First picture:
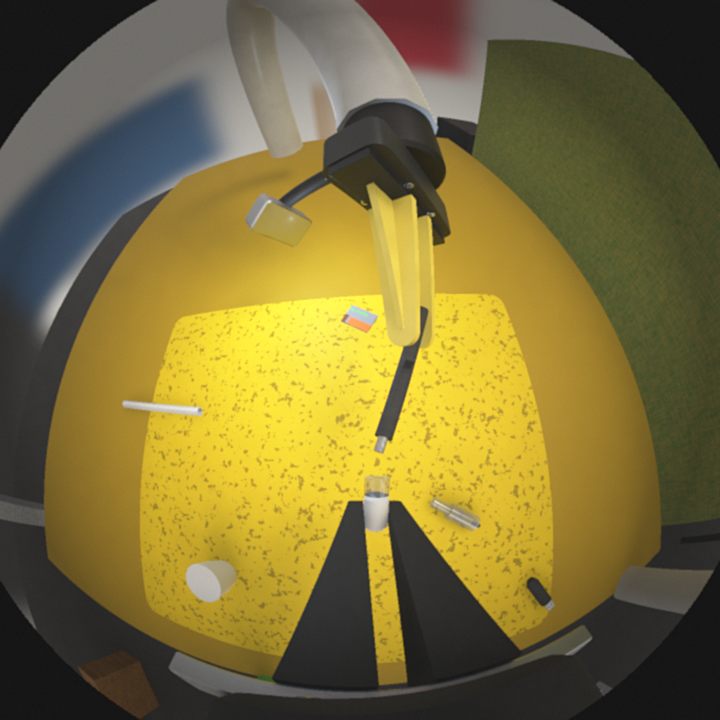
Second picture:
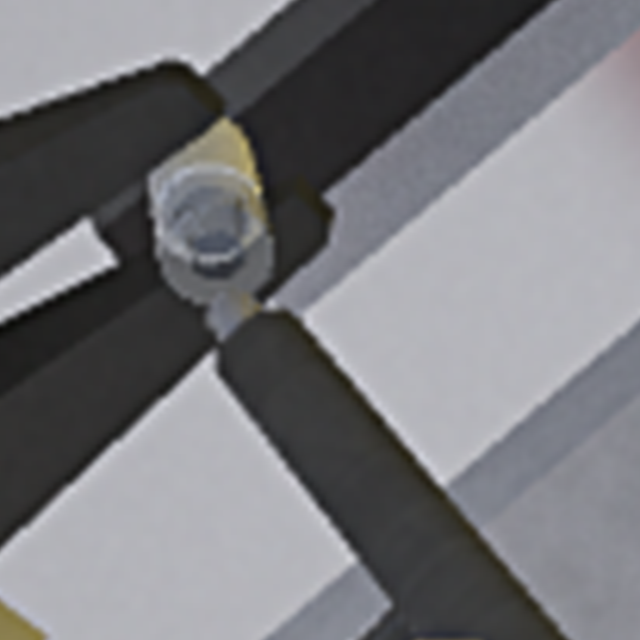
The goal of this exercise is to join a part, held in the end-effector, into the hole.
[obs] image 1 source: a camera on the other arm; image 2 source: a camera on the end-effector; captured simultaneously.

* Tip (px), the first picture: (378, 452)
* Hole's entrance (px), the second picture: (217, 256)
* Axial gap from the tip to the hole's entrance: 11 mm

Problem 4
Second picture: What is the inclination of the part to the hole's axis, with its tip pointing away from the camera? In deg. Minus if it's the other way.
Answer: -10

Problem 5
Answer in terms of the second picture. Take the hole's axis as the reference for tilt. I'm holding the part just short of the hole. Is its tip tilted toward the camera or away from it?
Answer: Toward the camera.

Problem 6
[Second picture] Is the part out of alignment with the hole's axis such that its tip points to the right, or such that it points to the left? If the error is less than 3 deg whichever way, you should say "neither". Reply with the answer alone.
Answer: Left

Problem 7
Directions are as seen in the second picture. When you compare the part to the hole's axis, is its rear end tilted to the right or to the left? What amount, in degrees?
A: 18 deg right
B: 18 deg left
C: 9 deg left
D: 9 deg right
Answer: A
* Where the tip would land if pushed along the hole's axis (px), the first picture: (377, 477)
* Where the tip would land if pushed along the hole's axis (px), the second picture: (218, 256)
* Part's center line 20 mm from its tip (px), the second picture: (328, 433)

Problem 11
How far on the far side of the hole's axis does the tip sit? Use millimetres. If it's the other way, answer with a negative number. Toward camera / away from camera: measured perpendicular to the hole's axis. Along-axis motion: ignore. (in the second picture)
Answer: 0
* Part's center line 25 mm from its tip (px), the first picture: (395, 400)
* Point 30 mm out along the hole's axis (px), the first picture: (379, 409)
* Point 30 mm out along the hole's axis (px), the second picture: (249, 412)
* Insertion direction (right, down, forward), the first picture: [-0.04, 0.96, -0.27]
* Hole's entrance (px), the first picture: (377, 477)
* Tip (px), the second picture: (229, 310)

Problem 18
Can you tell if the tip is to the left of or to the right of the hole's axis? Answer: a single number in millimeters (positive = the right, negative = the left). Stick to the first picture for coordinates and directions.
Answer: 0

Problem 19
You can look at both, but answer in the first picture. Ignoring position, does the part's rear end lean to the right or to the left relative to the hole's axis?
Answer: Right

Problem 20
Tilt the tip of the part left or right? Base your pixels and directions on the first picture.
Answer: Right
